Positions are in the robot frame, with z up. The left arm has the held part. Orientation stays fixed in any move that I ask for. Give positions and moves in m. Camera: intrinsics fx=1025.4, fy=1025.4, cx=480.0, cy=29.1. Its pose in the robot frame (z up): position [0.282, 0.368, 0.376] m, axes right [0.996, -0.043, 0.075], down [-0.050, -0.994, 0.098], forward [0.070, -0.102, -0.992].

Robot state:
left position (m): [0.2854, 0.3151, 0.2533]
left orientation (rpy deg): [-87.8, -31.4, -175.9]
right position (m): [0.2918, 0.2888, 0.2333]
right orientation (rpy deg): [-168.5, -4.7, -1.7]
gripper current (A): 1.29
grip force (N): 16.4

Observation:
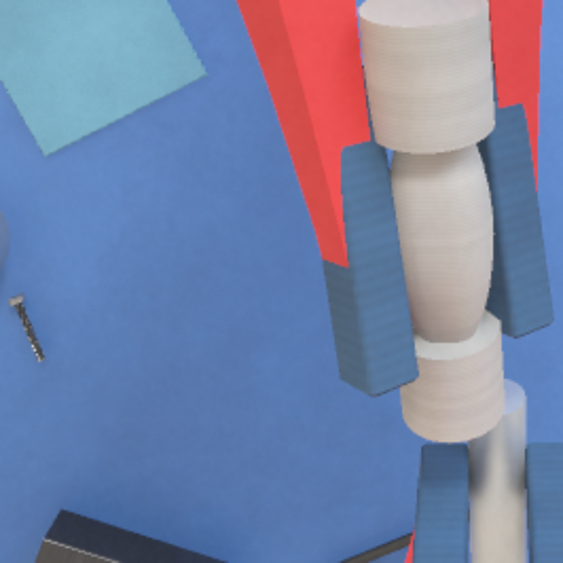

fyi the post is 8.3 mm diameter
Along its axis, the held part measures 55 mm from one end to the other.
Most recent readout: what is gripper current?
1.29 A

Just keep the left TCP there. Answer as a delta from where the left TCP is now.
[0.0000, 0.0000, 0.0000]

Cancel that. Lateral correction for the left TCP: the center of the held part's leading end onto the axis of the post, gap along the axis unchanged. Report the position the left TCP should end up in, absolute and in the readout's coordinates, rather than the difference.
[0.2919, 0.3171, 0.2431]
